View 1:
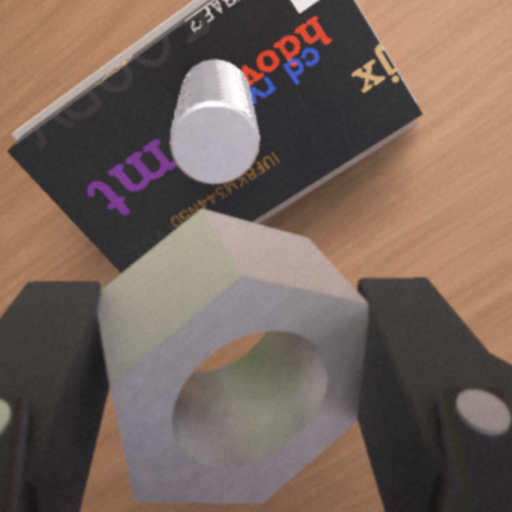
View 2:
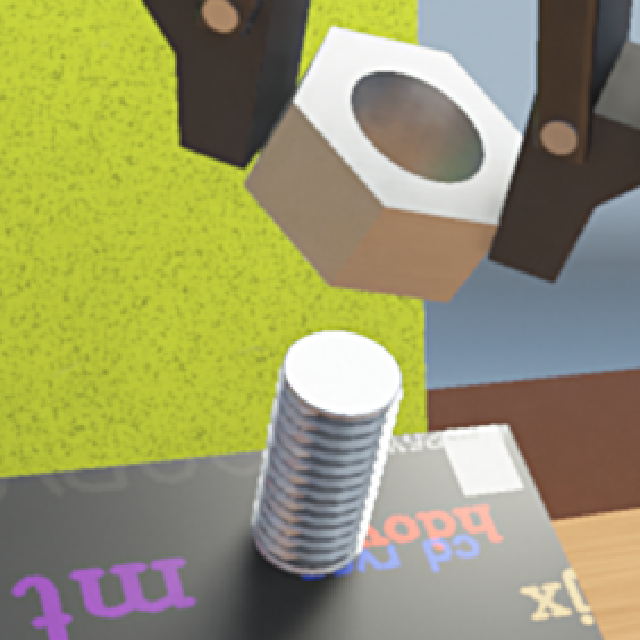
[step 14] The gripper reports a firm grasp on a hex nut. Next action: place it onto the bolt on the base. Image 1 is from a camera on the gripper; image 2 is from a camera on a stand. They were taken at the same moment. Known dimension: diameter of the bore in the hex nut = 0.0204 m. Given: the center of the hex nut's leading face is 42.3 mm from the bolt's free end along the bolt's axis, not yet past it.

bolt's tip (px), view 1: (214, 145)
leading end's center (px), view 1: (213, 315)
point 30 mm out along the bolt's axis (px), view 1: (214, 212)
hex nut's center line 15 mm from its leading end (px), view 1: (247, 389)
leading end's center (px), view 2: (363, 206)
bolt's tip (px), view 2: (342, 371)
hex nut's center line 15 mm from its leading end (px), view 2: (411, 135)
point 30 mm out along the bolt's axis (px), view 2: (374, 231)
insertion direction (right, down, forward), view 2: [-0.25, 0.70, 0.67]
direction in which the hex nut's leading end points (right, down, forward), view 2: [-0.52, 0.58, 0.63]
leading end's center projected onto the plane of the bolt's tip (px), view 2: (318, 413)
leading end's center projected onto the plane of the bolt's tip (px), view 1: (214, 189)

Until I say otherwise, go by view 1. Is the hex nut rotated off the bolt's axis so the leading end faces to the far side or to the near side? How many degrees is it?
far side, 1°

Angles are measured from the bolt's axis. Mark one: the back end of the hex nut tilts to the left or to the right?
right

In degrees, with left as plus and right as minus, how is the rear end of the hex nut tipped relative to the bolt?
-17°

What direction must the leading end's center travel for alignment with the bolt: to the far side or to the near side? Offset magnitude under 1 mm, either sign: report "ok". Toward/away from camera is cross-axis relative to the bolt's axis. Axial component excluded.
near side

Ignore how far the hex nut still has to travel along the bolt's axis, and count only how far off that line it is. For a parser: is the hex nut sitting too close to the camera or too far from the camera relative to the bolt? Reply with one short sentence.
It is too far from the camera.

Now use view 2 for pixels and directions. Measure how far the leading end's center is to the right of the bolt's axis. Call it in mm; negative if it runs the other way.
-2

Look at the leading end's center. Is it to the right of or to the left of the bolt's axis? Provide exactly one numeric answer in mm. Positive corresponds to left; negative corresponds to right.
+2
